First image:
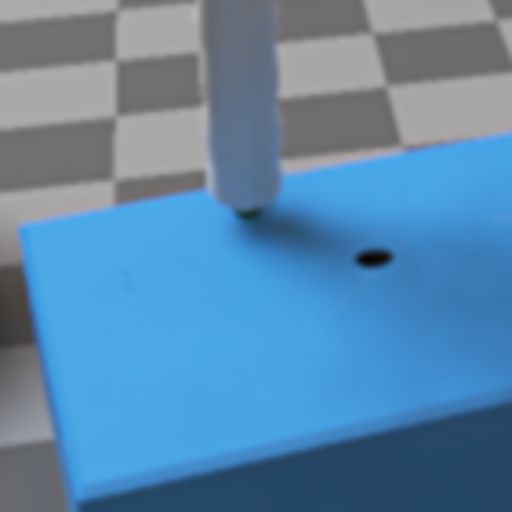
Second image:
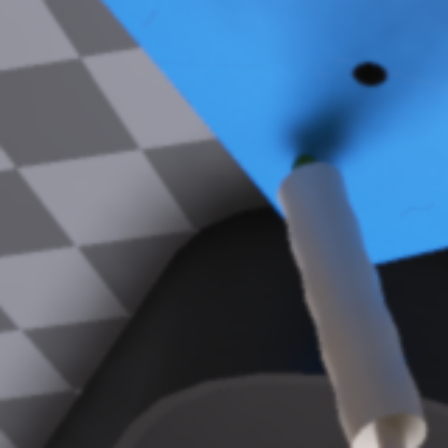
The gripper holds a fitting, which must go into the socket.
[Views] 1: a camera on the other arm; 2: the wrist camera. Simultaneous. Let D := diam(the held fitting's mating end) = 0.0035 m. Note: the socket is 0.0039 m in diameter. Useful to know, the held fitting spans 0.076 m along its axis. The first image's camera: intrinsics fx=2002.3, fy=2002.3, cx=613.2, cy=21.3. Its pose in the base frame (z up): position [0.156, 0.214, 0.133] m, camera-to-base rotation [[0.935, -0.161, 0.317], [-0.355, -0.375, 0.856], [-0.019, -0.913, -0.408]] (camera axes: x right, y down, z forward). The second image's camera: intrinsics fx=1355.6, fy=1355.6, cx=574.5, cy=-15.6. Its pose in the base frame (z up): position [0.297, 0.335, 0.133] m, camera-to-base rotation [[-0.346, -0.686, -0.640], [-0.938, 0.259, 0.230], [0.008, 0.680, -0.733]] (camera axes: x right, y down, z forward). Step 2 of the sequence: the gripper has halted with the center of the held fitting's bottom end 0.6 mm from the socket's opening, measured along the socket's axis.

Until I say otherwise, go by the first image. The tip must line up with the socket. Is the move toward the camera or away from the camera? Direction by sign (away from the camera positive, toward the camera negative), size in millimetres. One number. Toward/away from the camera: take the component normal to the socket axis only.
-12

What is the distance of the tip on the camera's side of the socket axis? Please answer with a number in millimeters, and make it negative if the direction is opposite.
-12

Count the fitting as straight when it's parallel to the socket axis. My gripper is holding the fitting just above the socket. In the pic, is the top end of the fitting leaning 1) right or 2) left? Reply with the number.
1

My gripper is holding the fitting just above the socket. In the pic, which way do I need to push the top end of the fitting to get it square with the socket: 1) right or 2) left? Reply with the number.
2

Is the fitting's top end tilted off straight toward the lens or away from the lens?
Toward the lens, 21 degrees.

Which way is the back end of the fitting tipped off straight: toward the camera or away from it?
The back end is tipped toward the camera.
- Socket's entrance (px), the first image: (373, 258)
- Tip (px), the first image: (246, 211)
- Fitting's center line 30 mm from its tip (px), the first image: (236, 20)
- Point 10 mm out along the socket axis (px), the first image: (367, 176)
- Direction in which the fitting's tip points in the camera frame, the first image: [-0.09, 0.71, 0.70]
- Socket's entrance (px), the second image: (369, 74)
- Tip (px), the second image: (303, 161)
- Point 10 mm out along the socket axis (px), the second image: (360, 139)
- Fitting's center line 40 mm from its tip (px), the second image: (381, 413)
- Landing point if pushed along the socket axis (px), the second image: (303, 157)
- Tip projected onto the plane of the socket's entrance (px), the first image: (247, 215)

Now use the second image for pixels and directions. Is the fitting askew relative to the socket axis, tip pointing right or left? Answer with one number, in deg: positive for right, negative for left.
-18

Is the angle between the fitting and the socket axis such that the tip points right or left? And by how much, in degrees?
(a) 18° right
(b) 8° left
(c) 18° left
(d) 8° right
c
